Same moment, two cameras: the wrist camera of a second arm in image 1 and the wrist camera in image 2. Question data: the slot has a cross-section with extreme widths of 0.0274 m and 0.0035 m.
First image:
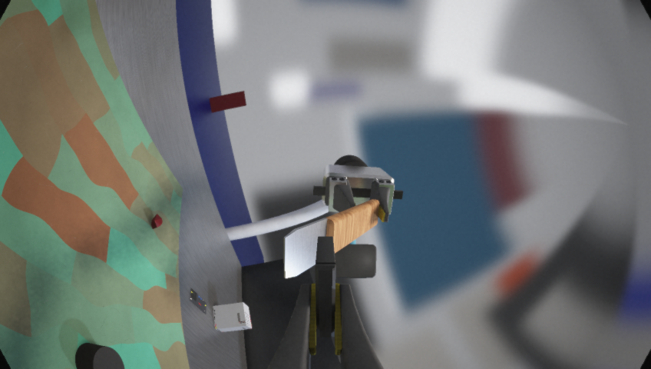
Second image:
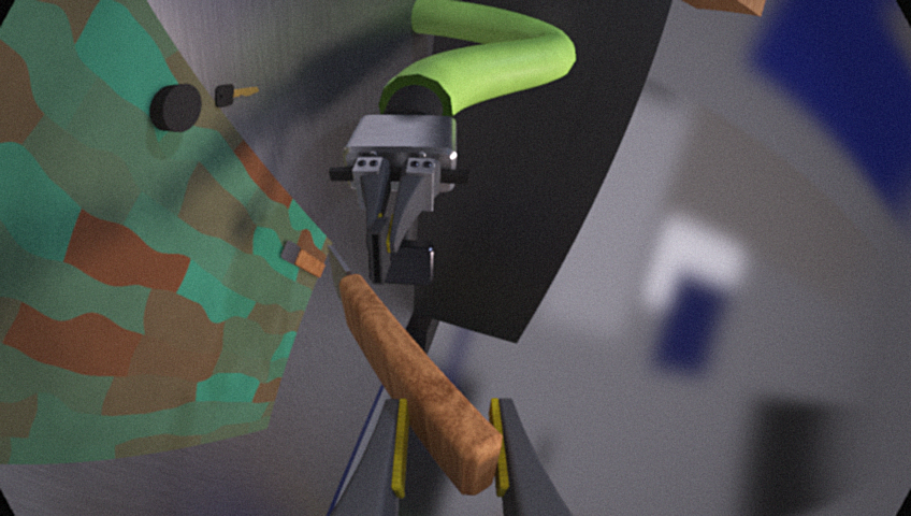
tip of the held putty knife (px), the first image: (284, 258)
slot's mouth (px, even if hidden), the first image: (325, 269)
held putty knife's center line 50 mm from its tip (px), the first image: (337, 232)
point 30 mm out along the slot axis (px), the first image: (325, 242)
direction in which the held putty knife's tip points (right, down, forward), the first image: [-0.54, 0.09, -0.84]
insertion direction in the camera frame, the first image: [0.00, 0.13, -0.99]
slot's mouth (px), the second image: (376, 259)
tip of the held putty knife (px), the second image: (331, 265)
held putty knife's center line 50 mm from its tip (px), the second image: (365, 319)
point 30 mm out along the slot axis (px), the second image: (362, 289)
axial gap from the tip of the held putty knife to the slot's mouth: 13.9 mm
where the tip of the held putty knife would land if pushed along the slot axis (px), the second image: (340, 253)
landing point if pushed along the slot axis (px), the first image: (279, 273)
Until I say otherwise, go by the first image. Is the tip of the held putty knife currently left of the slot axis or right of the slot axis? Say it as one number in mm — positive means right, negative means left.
-18.6
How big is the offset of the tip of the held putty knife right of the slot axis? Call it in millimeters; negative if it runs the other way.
-18.6
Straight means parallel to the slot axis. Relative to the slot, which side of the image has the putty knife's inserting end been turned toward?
Left
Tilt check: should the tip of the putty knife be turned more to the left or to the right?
right
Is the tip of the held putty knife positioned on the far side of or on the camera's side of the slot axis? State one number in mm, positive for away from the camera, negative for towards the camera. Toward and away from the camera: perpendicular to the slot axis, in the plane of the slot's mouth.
6.0
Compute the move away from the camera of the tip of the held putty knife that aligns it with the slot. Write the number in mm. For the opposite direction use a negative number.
-6.0
